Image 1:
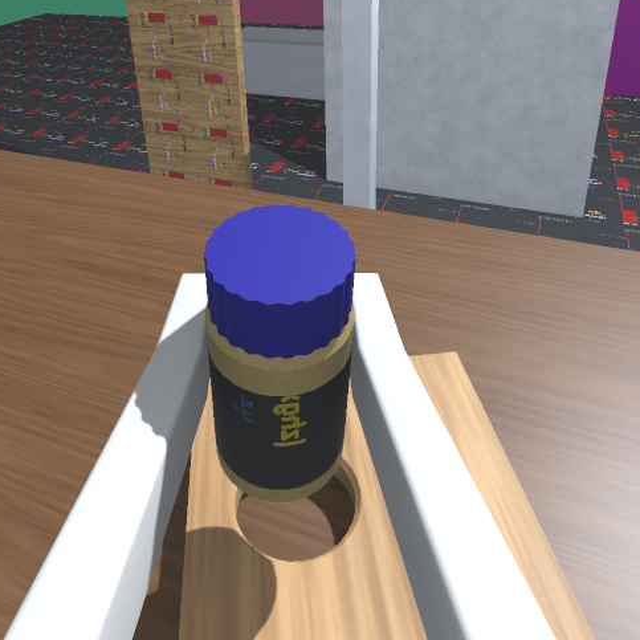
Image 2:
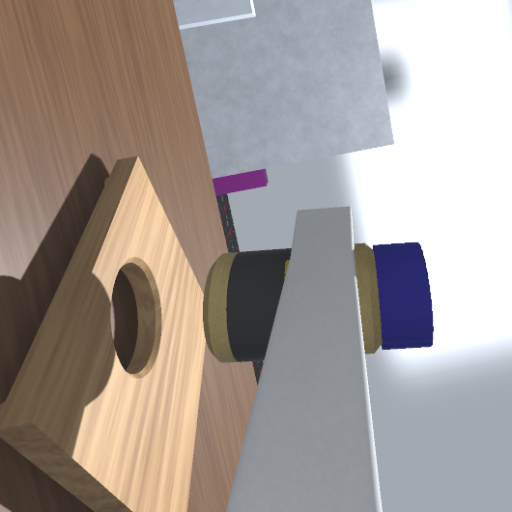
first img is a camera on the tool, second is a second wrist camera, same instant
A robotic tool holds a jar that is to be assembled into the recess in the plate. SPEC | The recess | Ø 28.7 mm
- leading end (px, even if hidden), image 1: (279, 443)
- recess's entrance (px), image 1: (294, 495)
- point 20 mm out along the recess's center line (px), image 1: (291, 433)
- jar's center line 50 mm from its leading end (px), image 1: (280, 266)
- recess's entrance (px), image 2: (139, 315)
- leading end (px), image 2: (217, 306)
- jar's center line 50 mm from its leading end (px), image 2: (408, 293)
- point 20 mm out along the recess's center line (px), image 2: (212, 300)
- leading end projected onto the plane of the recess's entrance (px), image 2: (131, 323)
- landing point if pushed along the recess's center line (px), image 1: (284, 515)
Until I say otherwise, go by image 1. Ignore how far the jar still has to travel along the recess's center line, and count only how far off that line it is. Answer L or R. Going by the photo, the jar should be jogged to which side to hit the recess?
R
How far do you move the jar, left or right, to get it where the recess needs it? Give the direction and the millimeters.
2.6 mm right
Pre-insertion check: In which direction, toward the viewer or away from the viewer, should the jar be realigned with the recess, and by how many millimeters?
Away from the viewer, 4.6 mm
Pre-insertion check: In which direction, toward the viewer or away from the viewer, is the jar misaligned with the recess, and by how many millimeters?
Toward the viewer, 4.6 mm
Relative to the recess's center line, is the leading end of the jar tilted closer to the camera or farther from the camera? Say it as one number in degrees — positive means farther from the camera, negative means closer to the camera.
7
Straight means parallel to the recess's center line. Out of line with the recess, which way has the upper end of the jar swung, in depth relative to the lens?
Toward the lens
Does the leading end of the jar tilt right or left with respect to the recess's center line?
left
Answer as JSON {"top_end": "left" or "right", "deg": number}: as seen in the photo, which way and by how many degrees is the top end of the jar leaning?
{"top_end": "right", "deg": 2}
